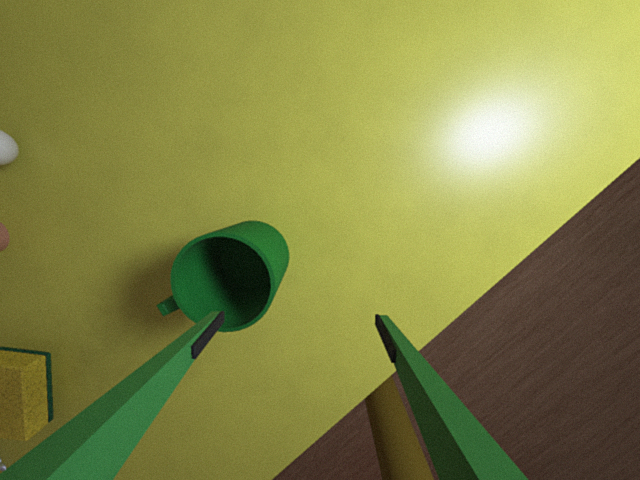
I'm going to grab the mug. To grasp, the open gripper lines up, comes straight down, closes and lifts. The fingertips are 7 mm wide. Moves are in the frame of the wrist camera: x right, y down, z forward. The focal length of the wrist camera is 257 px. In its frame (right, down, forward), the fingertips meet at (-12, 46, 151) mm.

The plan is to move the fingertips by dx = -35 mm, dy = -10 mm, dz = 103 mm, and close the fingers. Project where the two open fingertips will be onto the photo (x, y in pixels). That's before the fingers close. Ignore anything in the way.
(228, 275) and (317, 277)

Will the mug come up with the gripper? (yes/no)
yes

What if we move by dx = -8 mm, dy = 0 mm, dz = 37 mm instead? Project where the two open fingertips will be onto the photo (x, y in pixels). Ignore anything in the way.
(233, 300) and (353, 303)

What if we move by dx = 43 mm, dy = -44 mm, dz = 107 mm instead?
(307, 240) and (394, 242)

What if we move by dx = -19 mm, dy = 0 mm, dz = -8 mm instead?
(185, 320) and (344, 323)

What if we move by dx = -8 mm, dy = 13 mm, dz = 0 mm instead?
(210, 337) and (360, 340)
